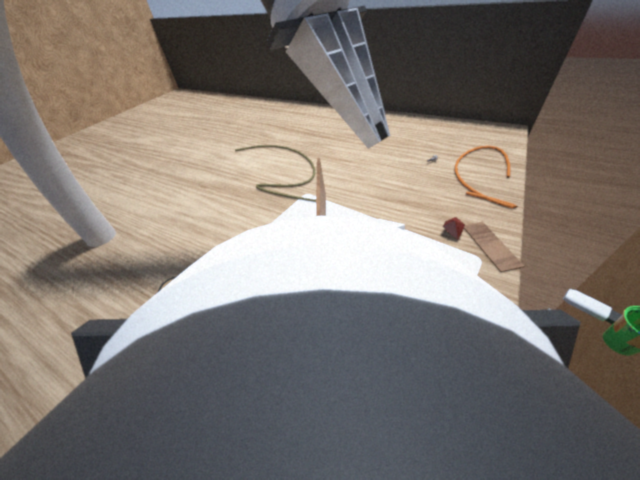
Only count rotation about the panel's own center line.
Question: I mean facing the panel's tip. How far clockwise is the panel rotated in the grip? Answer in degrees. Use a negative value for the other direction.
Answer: 7.5
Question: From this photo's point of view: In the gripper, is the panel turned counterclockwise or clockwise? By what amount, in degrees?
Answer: 7.5 degrees counterclockwise
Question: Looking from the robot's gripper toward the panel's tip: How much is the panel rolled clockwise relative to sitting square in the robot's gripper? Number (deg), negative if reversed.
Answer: -7.5
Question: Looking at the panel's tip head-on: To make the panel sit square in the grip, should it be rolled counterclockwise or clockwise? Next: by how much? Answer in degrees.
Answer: 7.5 degrees counterclockwise
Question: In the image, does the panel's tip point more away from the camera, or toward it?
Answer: away
